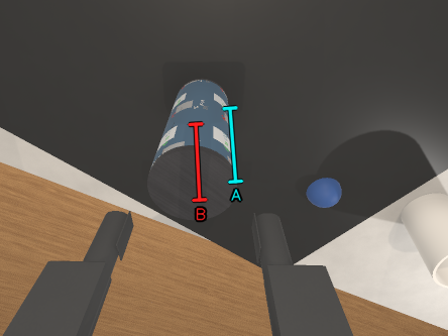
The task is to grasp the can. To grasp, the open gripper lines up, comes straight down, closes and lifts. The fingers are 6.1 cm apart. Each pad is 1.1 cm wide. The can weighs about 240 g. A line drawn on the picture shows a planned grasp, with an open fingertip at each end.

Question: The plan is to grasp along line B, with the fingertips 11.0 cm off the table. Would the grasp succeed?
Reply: Yes
